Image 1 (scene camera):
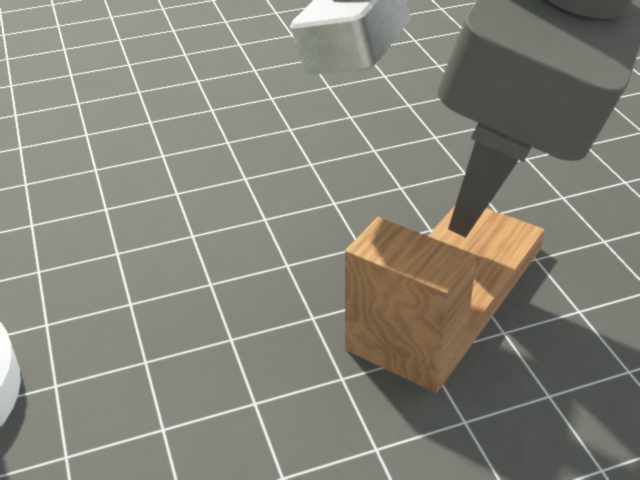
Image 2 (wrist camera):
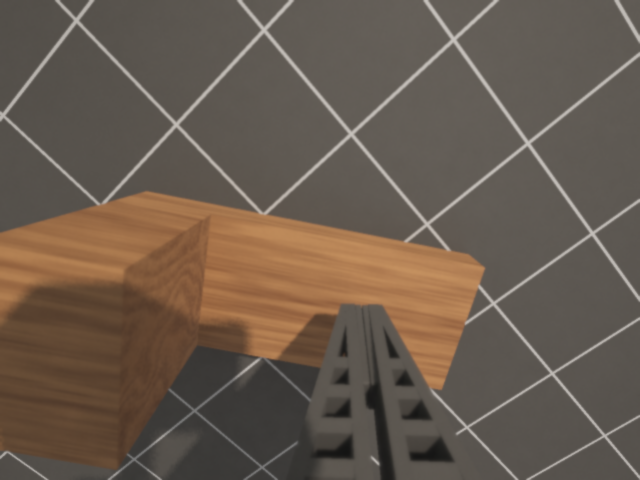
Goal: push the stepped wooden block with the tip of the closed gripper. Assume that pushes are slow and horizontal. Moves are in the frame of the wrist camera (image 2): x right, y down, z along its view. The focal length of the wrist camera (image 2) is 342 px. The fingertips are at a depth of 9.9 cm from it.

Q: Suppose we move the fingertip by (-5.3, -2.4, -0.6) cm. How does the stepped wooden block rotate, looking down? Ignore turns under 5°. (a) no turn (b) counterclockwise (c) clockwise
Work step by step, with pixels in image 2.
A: The push goes from (360, 316) to (167, 234).
In image 2, it goes mostly left.
The center of mass is at (229, 299). Projected to the push's height, it's at (222, 310).
The push's line passes above the center of mass.
Pushing left, above the center of mass, turns it counterclockwise.
Answer: b
